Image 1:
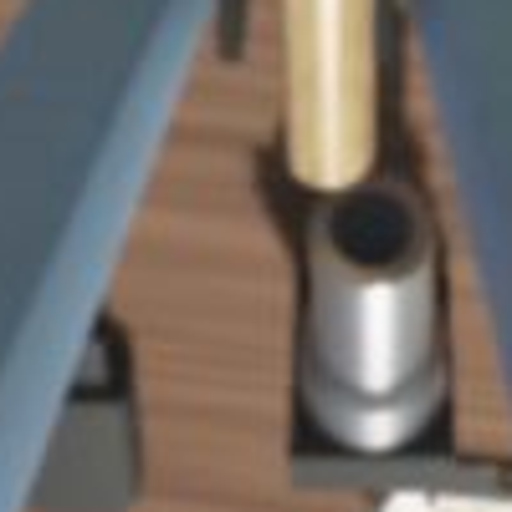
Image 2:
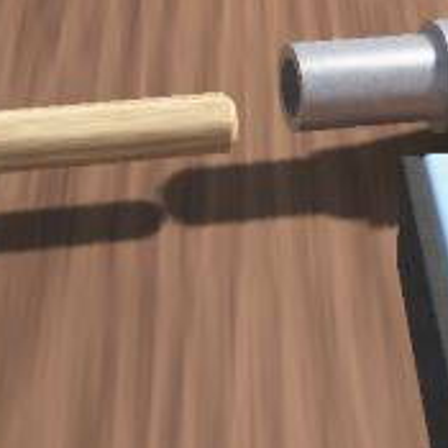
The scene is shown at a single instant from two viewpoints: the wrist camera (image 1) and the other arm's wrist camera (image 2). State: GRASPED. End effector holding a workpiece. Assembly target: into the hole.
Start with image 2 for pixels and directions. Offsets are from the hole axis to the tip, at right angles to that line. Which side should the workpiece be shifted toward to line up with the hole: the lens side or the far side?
the far side
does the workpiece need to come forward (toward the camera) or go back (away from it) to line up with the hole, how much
back, 2.2 mm
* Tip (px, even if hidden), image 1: (330, 157)
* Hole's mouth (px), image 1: (371, 229)
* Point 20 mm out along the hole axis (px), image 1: (371, 119)
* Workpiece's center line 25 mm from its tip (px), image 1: (326, 5)
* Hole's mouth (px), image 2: (290, 88)
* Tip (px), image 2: (232, 122)
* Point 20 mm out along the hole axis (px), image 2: (163, 98)
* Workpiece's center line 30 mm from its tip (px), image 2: (34, 139)
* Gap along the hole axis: 10.1 mm
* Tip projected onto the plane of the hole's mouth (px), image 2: (296, 116)
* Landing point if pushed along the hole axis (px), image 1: (331, 210)
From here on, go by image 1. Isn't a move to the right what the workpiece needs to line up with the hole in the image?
Yes
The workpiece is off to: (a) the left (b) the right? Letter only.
a
